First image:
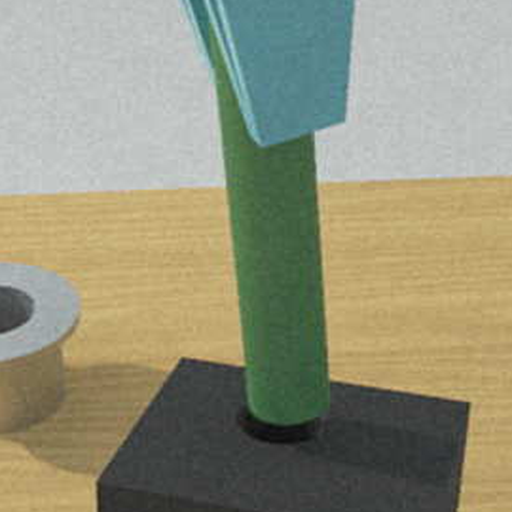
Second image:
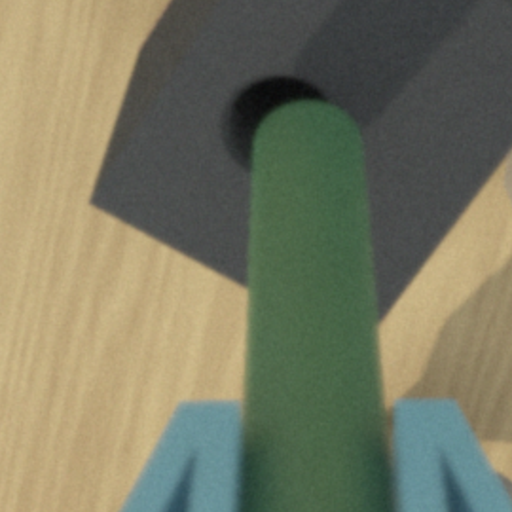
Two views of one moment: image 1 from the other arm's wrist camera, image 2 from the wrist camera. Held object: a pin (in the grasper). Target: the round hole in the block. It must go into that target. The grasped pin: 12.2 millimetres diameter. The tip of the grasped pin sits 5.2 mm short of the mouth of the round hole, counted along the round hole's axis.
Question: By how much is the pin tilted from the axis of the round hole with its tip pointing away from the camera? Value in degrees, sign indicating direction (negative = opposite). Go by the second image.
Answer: -6
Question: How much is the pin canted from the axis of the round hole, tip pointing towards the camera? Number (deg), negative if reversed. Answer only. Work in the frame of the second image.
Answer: 6
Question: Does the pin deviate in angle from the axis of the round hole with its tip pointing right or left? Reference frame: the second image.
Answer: left
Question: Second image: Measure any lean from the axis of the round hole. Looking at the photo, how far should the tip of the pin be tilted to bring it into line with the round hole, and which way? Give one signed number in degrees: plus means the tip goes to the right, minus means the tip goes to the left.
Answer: 2°
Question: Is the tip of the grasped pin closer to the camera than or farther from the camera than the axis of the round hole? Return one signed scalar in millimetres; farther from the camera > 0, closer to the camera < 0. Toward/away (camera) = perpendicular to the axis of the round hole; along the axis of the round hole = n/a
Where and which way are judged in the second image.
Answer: -0.2
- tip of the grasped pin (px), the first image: [289, 400]
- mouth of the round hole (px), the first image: [282, 419]
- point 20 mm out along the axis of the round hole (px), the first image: [286, 301]
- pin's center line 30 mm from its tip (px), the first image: [274, 217]
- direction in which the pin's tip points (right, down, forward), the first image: [0.08, 0.80, 0.59]
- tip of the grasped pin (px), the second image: [308, 147]
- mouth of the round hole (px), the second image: [280, 127]
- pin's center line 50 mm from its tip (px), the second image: [316, 504]
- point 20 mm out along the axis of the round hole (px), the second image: [275, 215]
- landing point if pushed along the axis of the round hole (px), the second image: [308, 126]
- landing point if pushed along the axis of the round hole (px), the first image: [288, 430]
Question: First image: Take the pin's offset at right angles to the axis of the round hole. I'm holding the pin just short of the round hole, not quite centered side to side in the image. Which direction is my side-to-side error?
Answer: Rightward.
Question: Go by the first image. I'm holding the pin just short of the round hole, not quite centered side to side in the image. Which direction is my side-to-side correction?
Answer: Leftward.
